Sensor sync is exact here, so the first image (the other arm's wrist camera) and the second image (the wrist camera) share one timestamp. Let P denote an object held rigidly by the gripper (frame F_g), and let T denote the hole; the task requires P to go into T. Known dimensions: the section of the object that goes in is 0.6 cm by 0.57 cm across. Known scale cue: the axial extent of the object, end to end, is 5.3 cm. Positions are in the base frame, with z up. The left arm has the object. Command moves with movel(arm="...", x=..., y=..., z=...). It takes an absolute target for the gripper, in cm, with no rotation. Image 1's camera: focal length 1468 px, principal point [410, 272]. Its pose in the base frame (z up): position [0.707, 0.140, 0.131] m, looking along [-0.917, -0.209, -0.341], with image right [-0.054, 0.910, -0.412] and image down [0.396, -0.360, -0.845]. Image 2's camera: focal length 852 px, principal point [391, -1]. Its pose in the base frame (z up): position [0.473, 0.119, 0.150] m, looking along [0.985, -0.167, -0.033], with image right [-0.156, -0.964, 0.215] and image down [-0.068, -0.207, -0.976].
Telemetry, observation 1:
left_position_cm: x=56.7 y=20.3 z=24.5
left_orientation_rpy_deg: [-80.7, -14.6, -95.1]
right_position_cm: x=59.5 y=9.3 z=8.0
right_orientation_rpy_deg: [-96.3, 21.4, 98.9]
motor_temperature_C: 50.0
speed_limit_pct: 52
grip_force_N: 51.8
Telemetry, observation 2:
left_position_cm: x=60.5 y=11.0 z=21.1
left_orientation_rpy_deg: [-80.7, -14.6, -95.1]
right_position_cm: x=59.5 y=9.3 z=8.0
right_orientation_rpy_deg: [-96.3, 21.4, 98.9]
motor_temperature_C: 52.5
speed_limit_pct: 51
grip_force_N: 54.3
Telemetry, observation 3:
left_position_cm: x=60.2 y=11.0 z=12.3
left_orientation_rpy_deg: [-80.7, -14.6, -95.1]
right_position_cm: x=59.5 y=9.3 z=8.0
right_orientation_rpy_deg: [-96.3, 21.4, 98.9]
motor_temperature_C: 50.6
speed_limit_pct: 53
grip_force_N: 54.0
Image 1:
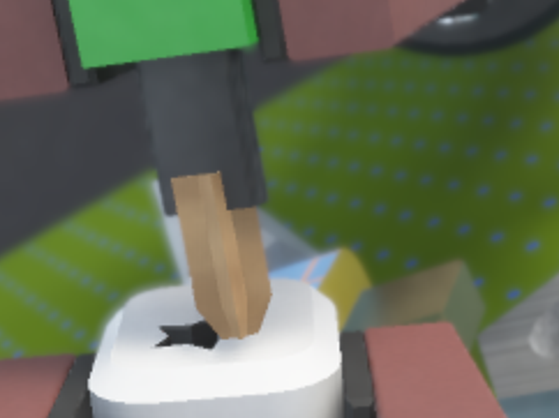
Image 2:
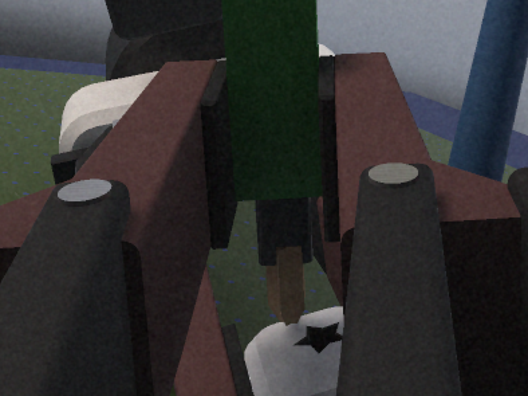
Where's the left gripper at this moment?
x=60.2 y=11.0 z=12.3
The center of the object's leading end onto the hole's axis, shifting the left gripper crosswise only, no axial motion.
movel(arm="left", x=59.8, y=10.6, z=12.4)
